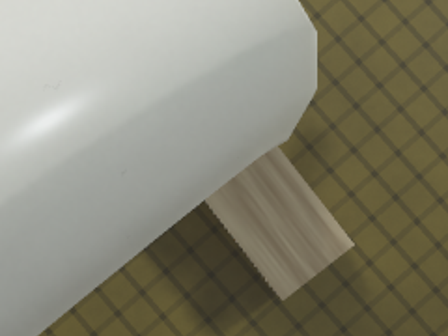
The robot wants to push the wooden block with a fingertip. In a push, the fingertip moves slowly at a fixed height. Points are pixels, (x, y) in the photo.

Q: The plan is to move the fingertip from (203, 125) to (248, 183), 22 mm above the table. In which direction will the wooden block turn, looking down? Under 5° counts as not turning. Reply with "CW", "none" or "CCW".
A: none
